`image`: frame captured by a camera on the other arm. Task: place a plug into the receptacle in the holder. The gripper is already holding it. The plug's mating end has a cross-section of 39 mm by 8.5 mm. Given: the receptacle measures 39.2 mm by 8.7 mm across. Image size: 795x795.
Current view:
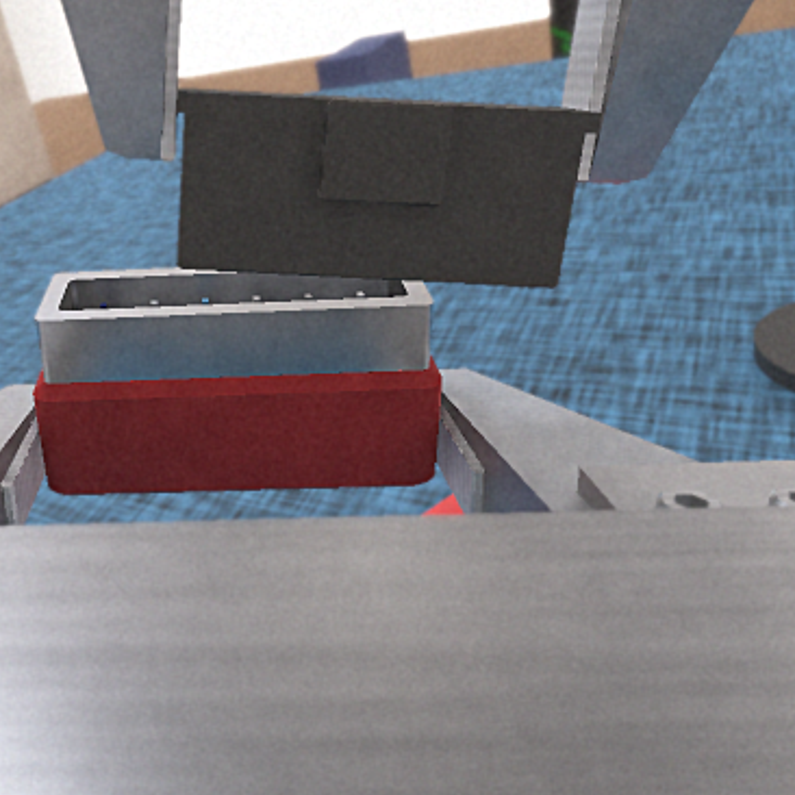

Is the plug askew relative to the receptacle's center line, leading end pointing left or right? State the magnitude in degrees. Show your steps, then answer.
Leading end at [360, 269]
10 mm back along its center line: [370, 175]
If it were straight, that would be at [362, 178]
The difference has a component of 9.4 px right
At about 9.99 px/mm, that's 9.4 / 9.99 = 0.9 mm
Its back end leans asin(0.9 / 10) = 5° that way, so its leading end points left
=> left, 5°

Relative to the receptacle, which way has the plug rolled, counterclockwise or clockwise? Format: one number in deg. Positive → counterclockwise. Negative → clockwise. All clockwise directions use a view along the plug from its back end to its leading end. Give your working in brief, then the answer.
Across its leading end, its midline runs from [177, 259] to [543, 278]
Matched to the receptacle, that would run from [177, 258] to [544, 279]
So it's rolled about 1° counterclockwise
=> +1

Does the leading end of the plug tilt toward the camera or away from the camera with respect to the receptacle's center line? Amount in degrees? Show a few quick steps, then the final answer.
Leading end at [360, 269]
10 mm back along its center line: [370, 175]
If it were straight, that would be at [362, 178]
The difference has a component of 4.8 px away from the camera
At about 3.01 px/mm, that's 4.8 / 3.01 = 1.6 mm
Its back end leans asin(1.6 / 10) = 9° that way, so its leading end points toward the camera
=> toward, 9°

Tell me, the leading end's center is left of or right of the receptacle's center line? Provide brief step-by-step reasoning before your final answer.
Leading end at [360, 269], receptacle at [230, 287]
Gap along the axis ≈ 4.2 mm
Pushed straight in, it lands at [359, 304]
Its miss has a component of 128.4 px right
Scale that way ≈ 8.98 px/mm
Offset = 128.4 / 8.98 = 14.3 mm
=> right

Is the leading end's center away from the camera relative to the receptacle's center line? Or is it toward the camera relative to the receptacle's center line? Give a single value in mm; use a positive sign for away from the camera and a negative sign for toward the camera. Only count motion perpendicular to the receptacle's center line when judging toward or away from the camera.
-4.8

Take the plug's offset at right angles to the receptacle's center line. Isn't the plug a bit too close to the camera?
Yes
